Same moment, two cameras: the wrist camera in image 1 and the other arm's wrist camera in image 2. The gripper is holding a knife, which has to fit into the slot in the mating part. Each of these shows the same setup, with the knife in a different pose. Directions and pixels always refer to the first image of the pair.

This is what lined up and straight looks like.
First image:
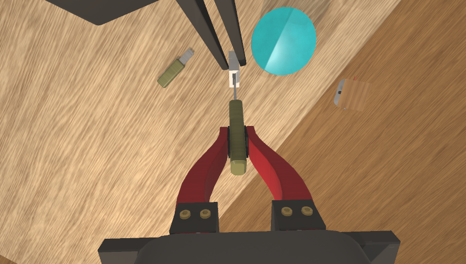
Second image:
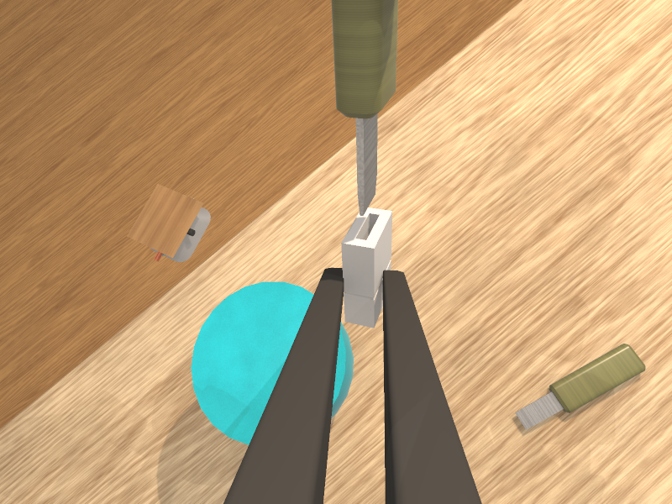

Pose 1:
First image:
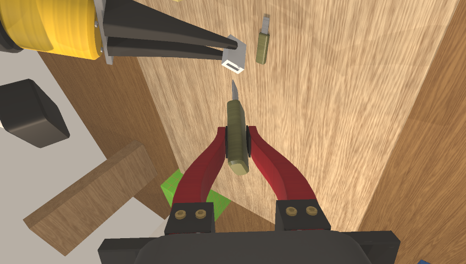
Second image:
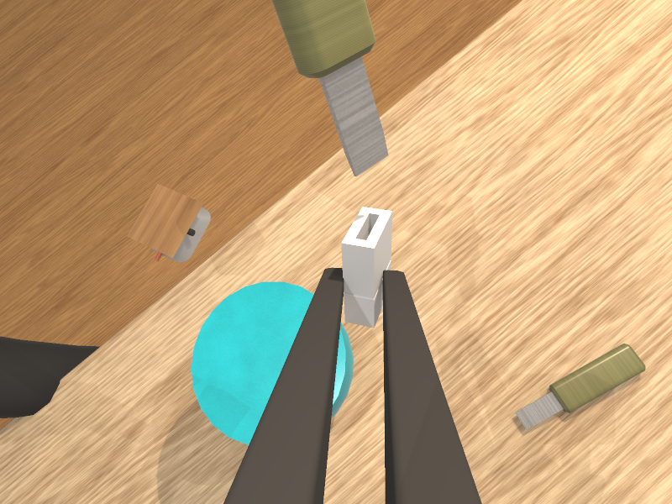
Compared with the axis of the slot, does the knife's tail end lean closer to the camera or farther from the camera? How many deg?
15° closer
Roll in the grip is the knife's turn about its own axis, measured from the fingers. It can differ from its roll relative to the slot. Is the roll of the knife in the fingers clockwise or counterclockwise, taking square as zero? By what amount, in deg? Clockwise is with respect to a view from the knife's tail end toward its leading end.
18° counterclockwise
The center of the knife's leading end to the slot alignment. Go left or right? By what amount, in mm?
4 mm left
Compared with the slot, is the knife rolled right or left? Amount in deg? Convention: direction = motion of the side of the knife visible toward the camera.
33° right
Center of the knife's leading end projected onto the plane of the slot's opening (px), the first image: [236, 69]
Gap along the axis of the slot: 20 mm

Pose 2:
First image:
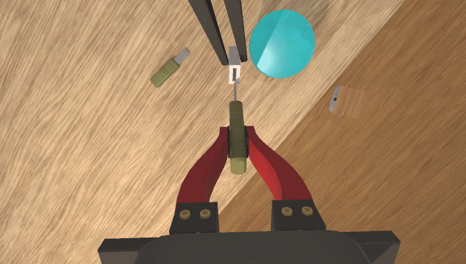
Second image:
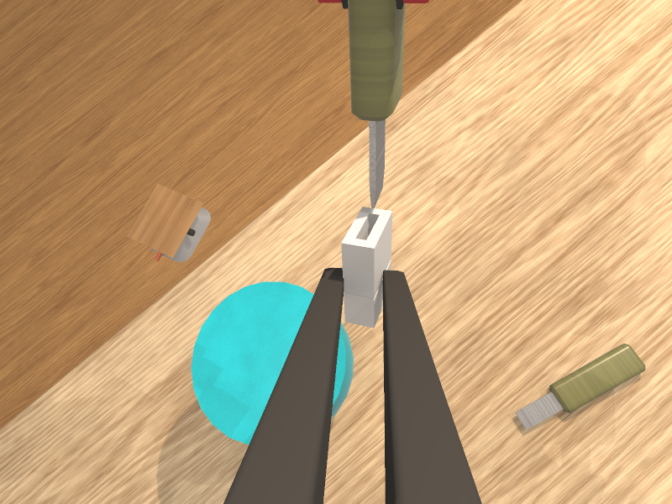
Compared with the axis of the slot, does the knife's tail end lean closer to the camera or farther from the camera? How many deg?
2° closer
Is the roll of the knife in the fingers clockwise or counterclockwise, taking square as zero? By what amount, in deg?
0°
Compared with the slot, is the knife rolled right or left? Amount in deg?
3° left
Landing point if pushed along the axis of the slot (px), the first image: [234, 86]
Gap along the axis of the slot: 3 mm
